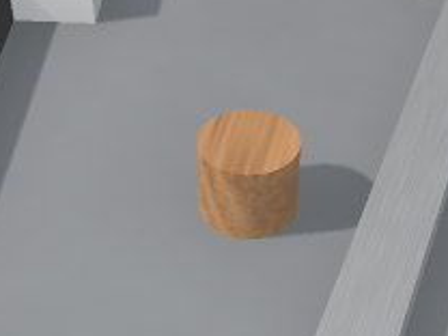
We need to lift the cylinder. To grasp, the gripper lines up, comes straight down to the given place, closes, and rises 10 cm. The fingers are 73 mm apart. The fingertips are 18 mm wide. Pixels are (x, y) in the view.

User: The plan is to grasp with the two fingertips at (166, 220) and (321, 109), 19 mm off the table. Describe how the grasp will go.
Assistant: It's held firmly, and lifts cleanly.
